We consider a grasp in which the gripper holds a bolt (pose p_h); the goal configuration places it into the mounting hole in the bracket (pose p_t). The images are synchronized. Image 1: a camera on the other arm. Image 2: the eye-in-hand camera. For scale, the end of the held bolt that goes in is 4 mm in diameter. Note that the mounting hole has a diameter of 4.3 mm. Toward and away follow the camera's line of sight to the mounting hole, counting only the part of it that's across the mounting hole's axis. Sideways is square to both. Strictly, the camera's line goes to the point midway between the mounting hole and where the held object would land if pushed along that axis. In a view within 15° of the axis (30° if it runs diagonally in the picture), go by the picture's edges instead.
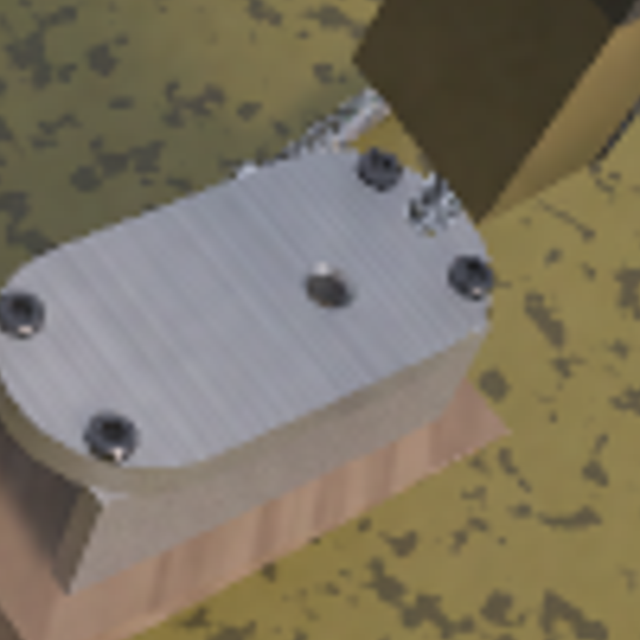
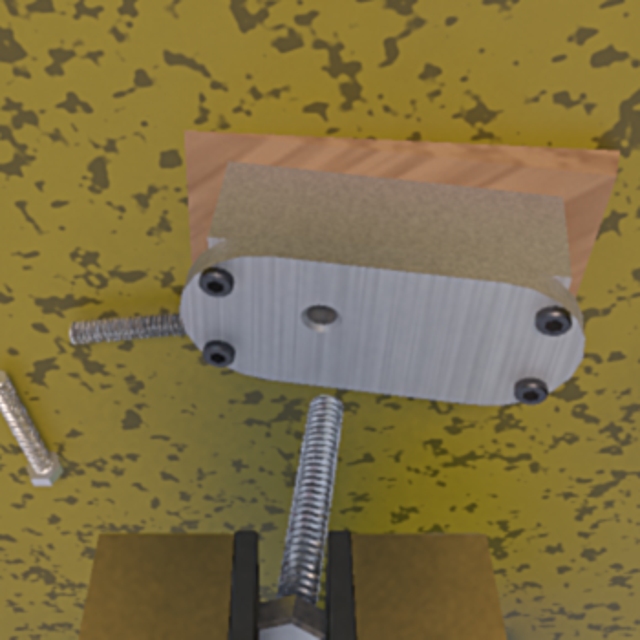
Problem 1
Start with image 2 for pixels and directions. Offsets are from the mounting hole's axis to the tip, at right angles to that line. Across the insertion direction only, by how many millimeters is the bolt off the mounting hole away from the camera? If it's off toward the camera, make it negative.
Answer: -7.9 mm

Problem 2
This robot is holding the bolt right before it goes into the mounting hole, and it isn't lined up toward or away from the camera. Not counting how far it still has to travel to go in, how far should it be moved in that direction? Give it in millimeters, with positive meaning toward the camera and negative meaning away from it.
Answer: -7.9 mm

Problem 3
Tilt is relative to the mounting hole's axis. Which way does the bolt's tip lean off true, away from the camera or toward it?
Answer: Away

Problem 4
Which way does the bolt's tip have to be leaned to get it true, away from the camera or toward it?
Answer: Toward

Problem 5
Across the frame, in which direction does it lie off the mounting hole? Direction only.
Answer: right

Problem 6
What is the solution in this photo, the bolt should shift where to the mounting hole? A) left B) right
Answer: A

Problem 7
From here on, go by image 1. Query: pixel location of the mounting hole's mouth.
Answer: (328, 286)

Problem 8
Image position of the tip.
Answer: (424, 217)

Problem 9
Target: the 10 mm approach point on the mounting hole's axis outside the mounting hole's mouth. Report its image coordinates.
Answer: (359, 219)

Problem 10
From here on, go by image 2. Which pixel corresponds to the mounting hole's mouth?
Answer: (321, 318)

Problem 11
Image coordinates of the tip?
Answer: (326, 406)

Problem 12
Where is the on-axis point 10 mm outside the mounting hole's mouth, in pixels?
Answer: (313, 377)

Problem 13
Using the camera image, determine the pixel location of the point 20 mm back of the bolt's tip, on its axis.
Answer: (305, 543)

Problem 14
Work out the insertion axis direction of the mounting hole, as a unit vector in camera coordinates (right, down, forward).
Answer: [0.13, -0.67, 0.73]

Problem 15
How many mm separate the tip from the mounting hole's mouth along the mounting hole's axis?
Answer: 19.8 mm

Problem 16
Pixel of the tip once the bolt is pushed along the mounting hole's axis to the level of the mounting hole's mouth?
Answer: (341, 282)

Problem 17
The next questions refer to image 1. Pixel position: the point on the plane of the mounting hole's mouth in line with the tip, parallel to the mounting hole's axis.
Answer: (358, 353)

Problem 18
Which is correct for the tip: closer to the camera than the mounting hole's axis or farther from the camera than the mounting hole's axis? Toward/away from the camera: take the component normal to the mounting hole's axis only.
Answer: closer

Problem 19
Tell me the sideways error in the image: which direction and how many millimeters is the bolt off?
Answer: Right, 5.3 mm

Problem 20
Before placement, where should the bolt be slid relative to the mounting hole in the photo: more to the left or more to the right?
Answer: It should be slid more to the left.

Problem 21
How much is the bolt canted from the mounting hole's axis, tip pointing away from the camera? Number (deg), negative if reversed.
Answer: 5.4
